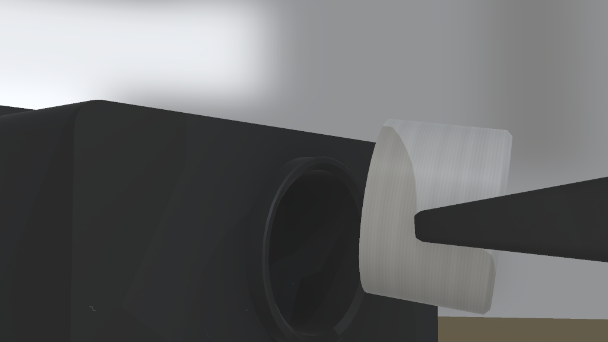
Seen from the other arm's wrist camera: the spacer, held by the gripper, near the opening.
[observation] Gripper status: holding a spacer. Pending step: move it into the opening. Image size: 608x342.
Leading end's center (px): [380, 205]
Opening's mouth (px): [326, 252]
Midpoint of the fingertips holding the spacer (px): [437, 225]
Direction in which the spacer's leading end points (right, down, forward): [-0.94, -0.12, 0.31]
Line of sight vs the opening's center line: 55°
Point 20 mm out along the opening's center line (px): [403, 256]
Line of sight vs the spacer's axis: 80°
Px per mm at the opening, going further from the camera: 2.4
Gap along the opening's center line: 15 mm
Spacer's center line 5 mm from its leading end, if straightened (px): [401, 205]
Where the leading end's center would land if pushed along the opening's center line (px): [323, 205]
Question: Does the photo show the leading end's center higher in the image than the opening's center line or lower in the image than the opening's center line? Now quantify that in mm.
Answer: Higher, 11 mm
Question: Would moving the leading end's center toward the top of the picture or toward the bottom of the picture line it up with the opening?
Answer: Down
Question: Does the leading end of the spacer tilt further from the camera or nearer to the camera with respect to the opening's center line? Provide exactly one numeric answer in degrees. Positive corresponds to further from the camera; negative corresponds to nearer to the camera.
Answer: -20
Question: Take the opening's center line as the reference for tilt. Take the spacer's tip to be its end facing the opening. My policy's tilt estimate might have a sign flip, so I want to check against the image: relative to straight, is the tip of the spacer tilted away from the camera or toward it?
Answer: The tip is tilted toward the camera.
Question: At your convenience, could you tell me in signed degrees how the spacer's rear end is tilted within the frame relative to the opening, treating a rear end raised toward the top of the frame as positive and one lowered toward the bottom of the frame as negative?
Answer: -7°
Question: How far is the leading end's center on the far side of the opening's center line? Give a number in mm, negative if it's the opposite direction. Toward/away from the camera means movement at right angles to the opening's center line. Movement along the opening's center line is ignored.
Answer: -1
